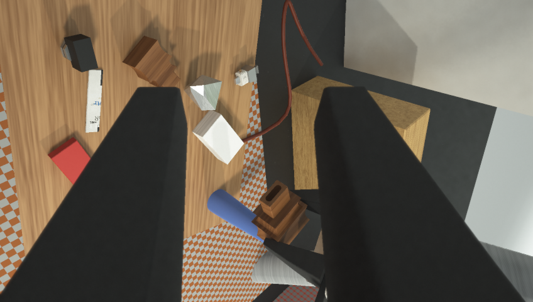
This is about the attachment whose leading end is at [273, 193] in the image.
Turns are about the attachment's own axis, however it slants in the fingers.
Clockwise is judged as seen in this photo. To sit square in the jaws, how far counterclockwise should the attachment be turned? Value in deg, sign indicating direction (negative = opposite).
+16
